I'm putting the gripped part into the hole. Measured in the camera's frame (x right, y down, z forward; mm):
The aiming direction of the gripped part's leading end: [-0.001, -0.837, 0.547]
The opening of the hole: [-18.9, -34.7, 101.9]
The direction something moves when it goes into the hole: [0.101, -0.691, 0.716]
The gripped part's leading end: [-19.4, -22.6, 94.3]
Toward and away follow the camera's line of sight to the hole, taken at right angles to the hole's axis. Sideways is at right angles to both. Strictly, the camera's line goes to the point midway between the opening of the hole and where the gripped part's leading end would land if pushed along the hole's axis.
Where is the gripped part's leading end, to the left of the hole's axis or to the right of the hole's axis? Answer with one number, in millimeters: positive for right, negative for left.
+2.5
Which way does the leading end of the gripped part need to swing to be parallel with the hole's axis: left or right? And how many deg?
Right, 11.5°
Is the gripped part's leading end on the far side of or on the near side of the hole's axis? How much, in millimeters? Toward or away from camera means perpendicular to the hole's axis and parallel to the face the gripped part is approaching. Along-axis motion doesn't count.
Far side, 2.5 mm
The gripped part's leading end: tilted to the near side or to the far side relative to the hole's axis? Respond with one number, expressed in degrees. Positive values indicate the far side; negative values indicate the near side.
-8.2
